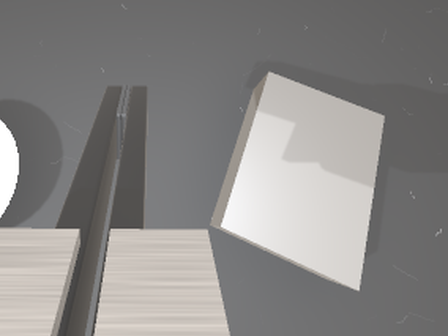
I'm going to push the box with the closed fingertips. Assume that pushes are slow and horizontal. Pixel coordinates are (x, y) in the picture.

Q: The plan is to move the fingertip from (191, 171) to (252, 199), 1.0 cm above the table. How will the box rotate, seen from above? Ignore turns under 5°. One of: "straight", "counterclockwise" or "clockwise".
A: counterclockwise
